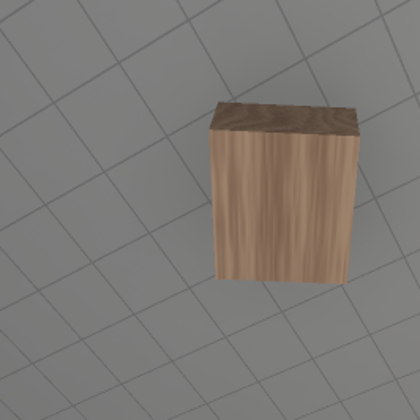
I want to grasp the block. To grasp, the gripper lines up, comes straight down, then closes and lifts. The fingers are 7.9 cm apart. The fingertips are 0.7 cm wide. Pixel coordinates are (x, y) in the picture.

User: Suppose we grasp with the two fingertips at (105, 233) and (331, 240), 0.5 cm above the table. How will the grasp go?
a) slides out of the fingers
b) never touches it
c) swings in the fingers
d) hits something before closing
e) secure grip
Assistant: d
